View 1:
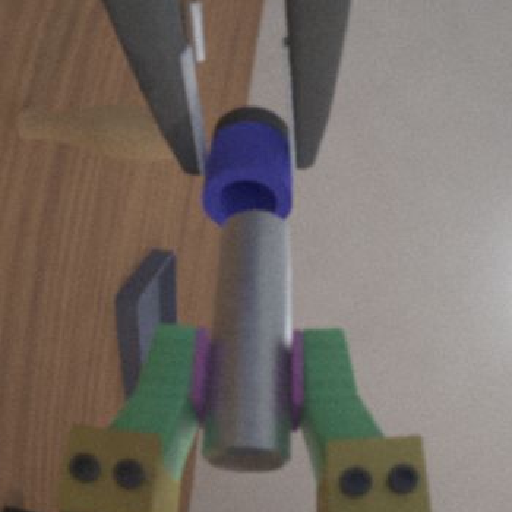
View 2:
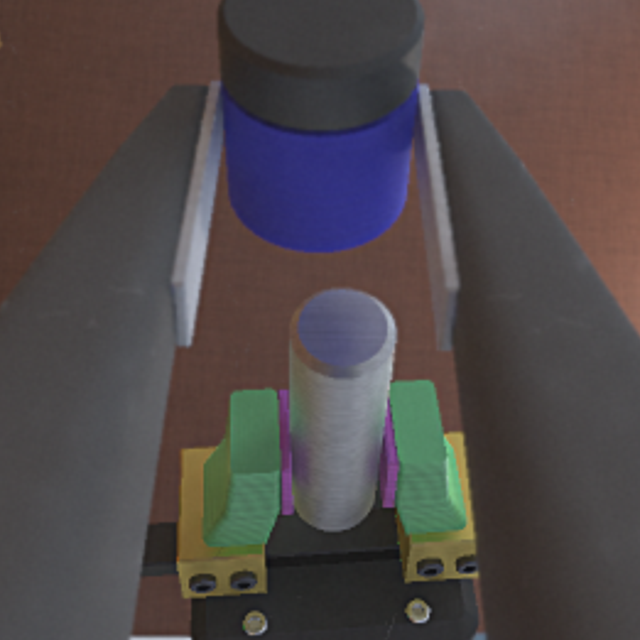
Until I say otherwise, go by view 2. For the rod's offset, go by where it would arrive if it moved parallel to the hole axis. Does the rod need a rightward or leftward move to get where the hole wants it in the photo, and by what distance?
Leftward, 5 mm

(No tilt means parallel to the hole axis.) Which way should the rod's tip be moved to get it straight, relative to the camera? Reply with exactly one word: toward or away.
away

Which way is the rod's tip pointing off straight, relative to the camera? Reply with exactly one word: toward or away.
toward

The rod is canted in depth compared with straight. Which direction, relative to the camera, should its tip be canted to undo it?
Away from the camera

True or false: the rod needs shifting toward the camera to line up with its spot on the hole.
False
